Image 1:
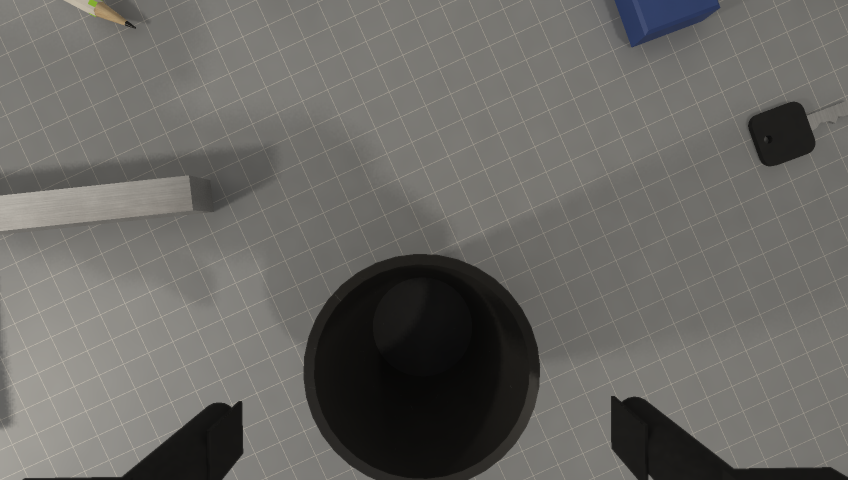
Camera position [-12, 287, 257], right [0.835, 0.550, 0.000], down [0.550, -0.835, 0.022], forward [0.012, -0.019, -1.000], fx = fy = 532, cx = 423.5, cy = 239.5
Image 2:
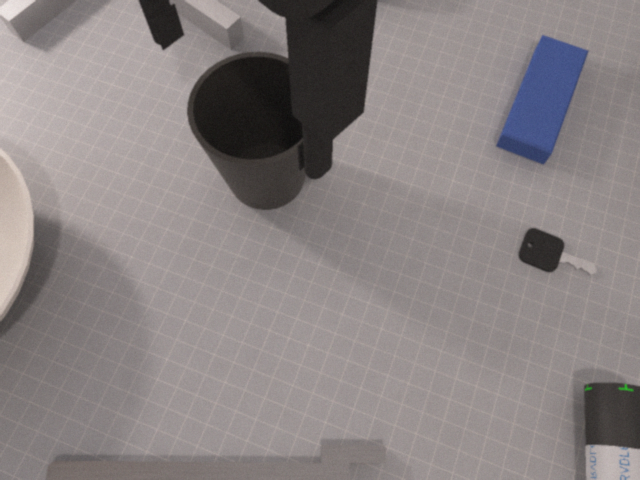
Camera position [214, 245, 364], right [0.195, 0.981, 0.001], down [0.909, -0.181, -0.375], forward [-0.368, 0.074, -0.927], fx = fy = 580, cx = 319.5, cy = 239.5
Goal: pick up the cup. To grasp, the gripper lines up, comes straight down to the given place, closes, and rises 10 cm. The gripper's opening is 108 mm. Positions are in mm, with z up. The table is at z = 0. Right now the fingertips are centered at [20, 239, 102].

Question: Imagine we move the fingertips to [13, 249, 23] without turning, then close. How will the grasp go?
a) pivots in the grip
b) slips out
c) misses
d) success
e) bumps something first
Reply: d

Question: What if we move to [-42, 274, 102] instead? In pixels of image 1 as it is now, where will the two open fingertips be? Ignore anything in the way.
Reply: [126, 211] and [497, 206]

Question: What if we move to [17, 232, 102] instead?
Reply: [221, 441] and [588, 436]
